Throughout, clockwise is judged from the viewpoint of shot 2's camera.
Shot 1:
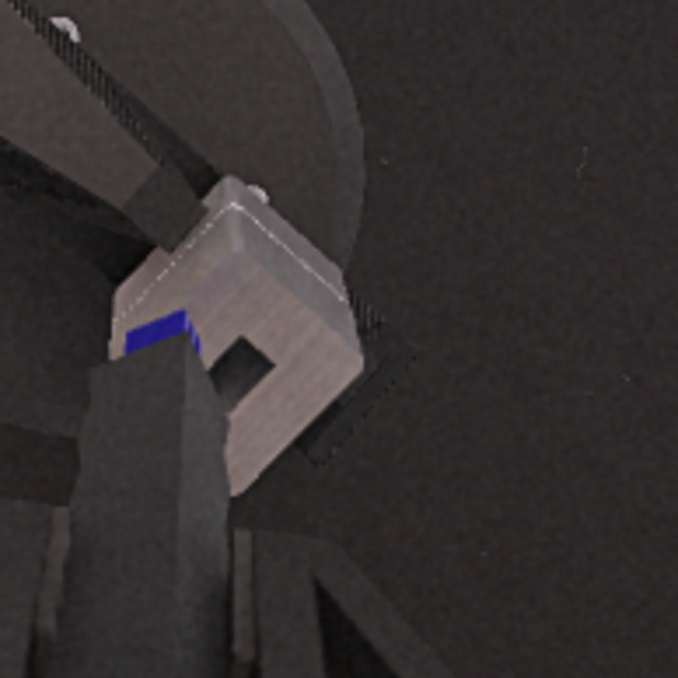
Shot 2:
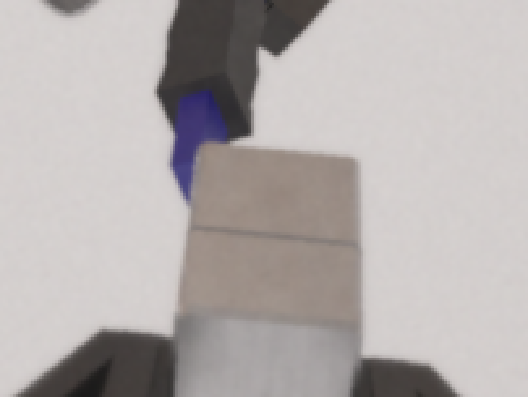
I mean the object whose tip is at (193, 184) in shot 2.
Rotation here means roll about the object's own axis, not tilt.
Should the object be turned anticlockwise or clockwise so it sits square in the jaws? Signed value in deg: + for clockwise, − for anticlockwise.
-29.6

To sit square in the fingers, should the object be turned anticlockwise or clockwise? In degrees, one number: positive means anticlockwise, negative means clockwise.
29.6
